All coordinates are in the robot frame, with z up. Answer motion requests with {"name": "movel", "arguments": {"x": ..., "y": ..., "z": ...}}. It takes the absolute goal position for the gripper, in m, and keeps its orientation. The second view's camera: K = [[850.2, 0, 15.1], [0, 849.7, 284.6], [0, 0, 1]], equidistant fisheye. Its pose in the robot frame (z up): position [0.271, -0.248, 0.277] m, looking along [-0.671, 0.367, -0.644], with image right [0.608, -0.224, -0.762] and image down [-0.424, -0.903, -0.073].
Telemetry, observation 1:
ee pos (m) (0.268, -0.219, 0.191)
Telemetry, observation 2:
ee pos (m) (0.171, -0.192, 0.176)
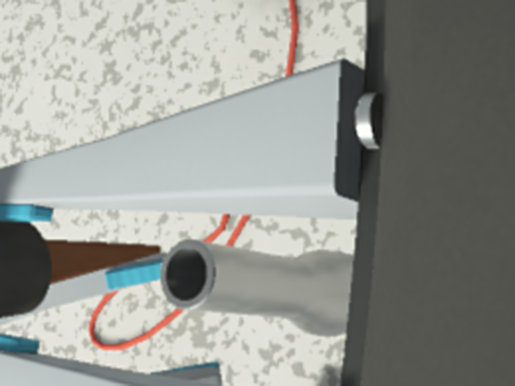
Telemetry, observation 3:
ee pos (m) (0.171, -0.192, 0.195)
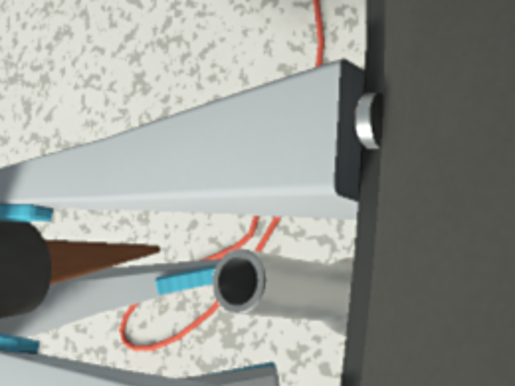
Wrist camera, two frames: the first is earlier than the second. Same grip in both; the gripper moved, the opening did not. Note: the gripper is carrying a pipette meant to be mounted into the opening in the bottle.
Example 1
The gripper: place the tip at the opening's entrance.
{"name": "movel", "arguments": {"x": 0.171, "y": -0.197, "z": 0.169}}
